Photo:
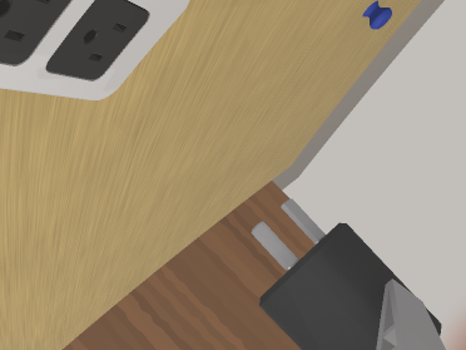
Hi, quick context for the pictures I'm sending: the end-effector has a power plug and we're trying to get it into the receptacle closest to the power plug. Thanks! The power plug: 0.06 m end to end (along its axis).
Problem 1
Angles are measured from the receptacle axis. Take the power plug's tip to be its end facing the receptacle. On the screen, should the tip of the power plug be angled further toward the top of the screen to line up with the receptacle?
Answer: No
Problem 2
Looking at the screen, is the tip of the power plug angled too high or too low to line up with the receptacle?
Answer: Too high
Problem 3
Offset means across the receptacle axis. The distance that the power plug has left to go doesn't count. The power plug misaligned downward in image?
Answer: Yes
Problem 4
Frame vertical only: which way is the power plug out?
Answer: Toward the bottom
